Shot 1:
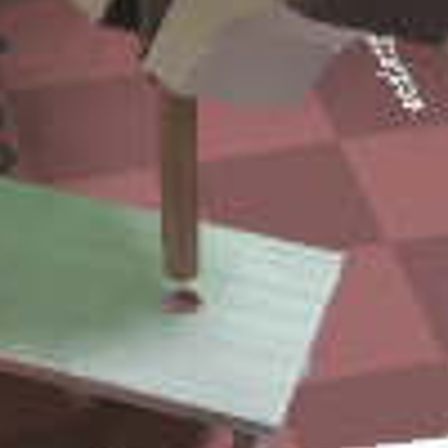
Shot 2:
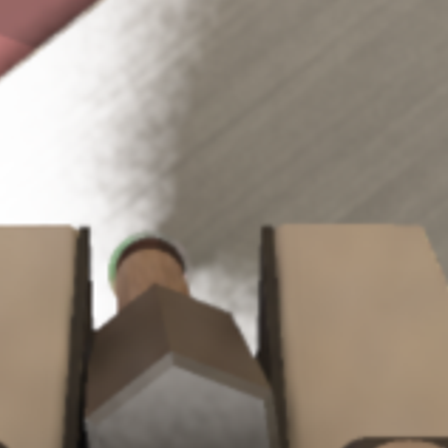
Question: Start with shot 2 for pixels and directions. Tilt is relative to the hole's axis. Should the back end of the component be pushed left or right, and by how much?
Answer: Left, 2°
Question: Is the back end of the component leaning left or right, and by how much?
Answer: Right, 2°
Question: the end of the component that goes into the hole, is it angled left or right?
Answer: left
